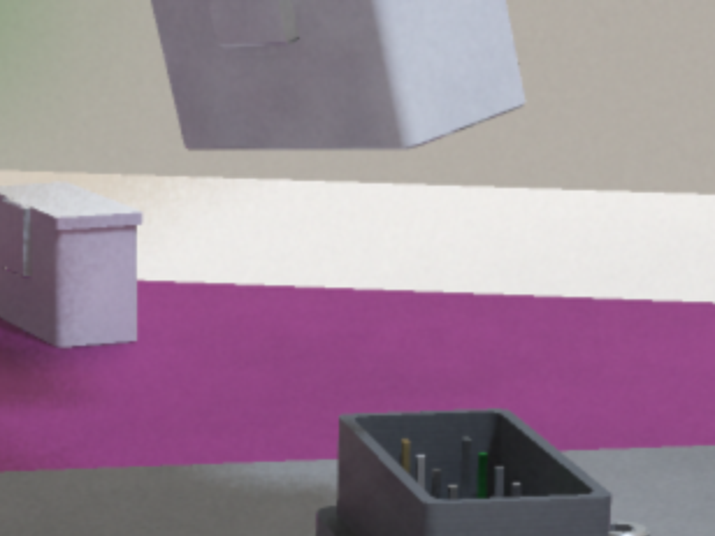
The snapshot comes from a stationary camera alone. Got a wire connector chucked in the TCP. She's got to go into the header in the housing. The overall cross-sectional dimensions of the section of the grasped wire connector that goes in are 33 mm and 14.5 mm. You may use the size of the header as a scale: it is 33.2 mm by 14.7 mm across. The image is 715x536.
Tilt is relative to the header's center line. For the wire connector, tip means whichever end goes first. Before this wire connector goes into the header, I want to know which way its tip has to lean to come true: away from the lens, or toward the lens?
Toward the lens
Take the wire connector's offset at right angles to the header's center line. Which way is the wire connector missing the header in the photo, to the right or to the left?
It's missing it to the left.
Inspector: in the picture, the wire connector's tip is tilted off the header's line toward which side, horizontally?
Right
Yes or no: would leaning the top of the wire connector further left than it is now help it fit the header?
no
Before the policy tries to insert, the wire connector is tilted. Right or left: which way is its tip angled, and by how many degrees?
Right, 13 degrees
